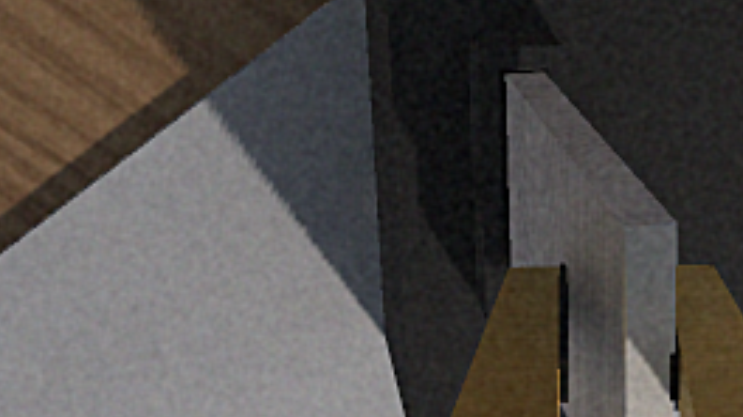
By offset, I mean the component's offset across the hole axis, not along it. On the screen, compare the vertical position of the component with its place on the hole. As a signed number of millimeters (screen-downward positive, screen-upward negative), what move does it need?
+0.7 mm
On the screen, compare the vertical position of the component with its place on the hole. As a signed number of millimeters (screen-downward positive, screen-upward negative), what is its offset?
-0.7 mm
